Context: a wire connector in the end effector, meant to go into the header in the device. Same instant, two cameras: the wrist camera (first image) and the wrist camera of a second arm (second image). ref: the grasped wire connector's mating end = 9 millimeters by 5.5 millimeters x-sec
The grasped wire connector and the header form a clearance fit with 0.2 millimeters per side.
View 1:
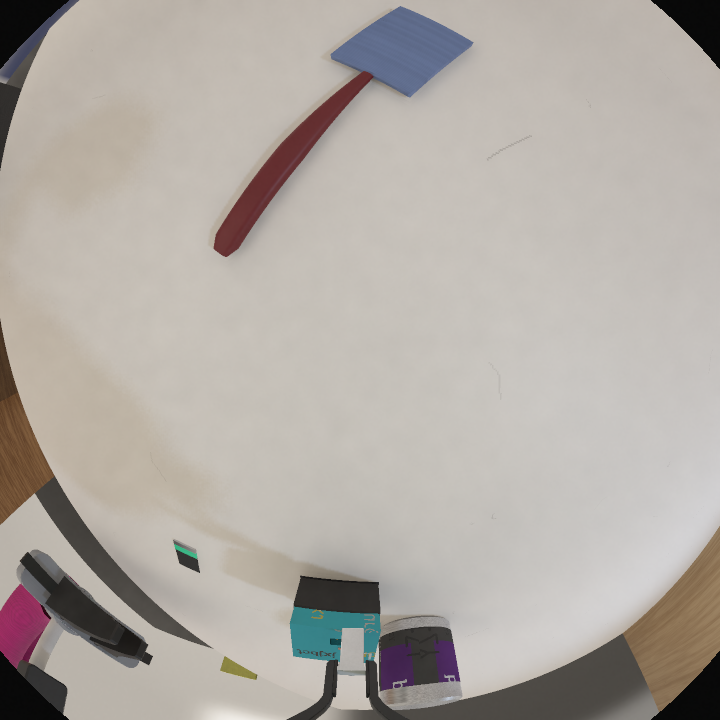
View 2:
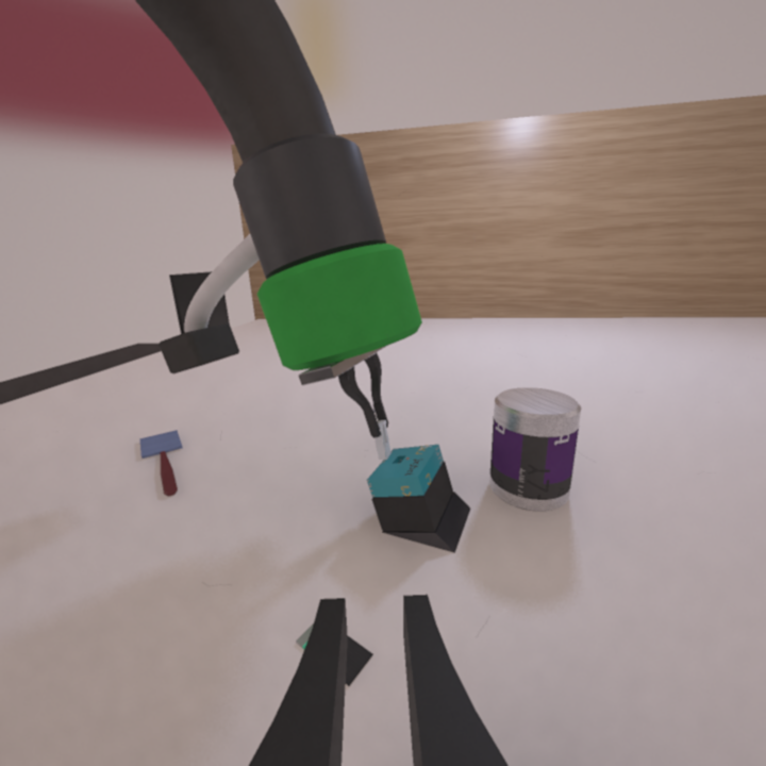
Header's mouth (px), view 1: (340, 642)
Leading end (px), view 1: (353, 630)
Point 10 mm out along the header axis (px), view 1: (339, 658)
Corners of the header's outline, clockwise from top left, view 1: (330, 638), (351, 639), (350, 646), (329, 644)
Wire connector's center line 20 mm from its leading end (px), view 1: (351, 668)
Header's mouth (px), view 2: (399, 459)
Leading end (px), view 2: (385, 456)
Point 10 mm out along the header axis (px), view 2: (394, 444)
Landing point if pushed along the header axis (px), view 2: (385, 457)
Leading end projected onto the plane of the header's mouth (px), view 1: (353, 629)
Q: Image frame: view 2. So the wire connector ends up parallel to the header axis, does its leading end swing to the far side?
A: No
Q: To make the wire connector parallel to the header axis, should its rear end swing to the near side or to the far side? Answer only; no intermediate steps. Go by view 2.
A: Far side
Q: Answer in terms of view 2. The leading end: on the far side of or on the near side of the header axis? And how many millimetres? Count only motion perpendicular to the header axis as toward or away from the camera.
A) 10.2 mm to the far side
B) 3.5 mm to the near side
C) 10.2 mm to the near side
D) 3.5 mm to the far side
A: A
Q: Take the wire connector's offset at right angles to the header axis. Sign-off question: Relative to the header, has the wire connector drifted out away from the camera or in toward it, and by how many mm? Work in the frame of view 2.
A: Out away from the camera, 10.2 mm
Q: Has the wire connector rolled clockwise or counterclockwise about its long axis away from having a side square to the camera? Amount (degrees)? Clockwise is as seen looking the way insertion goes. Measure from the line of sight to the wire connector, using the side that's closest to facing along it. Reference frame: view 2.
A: Can't tell exactly from this view: somewhere between 49.0 deg clockwise and 15.0 deg clockwise. A closer look or another angle would help.
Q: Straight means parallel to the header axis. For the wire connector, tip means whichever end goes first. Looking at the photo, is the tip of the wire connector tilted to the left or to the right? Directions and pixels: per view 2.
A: To the left.
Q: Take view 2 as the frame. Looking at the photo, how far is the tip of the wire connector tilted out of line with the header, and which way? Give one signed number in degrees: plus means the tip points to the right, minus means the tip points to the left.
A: -5.8°
